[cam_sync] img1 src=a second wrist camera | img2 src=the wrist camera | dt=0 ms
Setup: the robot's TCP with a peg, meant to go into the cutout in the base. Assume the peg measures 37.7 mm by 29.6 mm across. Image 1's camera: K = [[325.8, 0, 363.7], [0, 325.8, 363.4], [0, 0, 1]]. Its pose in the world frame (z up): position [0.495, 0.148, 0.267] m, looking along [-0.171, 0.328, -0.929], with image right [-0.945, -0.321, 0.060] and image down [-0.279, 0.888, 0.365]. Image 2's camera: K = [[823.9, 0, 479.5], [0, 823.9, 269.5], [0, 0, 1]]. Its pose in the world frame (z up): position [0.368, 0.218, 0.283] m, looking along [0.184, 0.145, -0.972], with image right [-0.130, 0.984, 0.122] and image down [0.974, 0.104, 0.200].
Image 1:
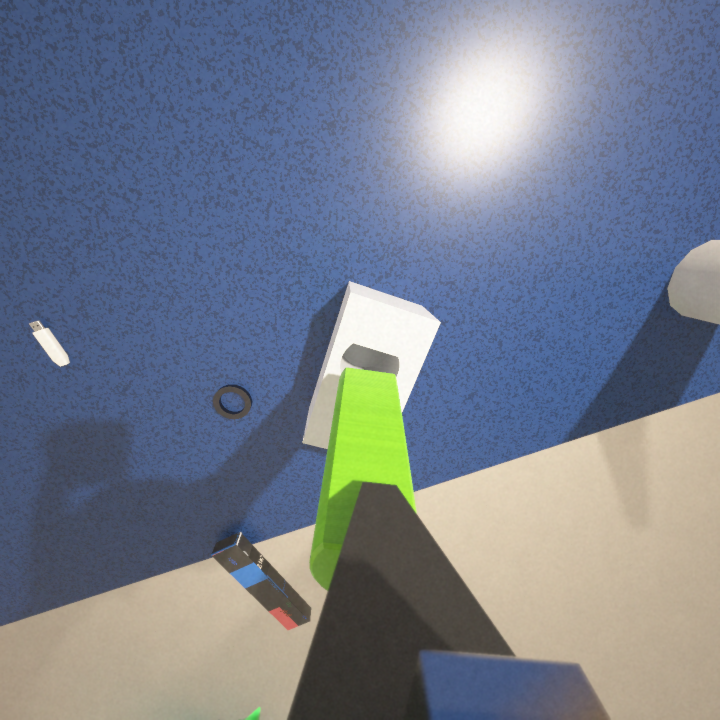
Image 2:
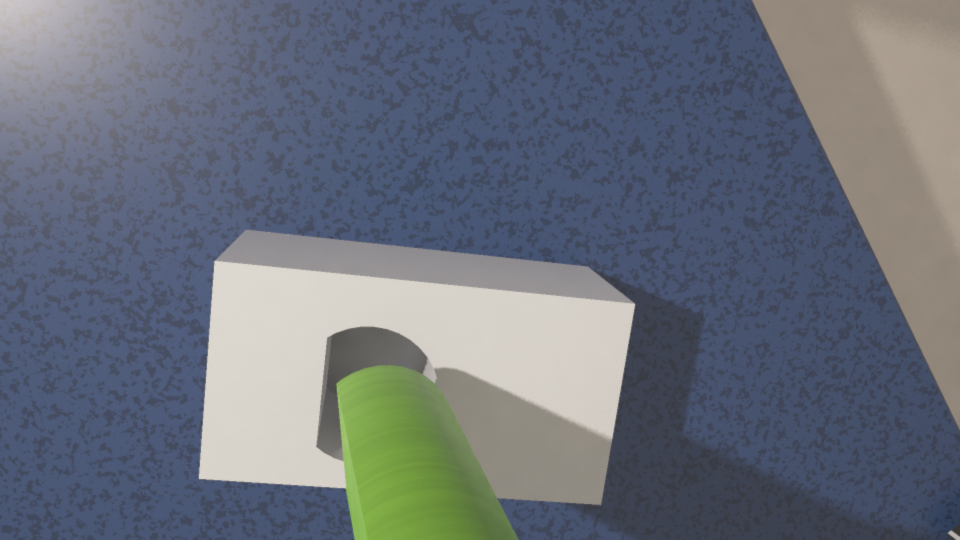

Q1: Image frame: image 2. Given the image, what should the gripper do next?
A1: Swing the peg's back end 7° to the left and 3° toward the viewer, pivoting on its tip. Roll it 10° clockwise, as seen from its back end. Shift the peg 4 mm to the left and 2 mm toward the viewer. Then guide it straight in.
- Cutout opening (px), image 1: [369, 366]
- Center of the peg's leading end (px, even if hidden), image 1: [367, 384]
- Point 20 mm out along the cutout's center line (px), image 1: [372, 378]
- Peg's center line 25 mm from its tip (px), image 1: [367, 406]
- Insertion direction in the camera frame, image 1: [-0.06, -0.37, 0.93]
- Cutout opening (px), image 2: [366, 396]
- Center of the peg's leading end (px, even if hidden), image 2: [382, 430]
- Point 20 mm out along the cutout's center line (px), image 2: [365, 423]
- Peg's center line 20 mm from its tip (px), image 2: [392, 466]
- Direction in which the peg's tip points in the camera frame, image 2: [-0.24, -0.25, 0.94]
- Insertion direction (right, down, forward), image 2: [-0.12, -0.20, 0.97]
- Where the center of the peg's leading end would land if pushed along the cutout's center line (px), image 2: [381, 402]
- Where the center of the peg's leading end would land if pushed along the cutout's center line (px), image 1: [365, 371]
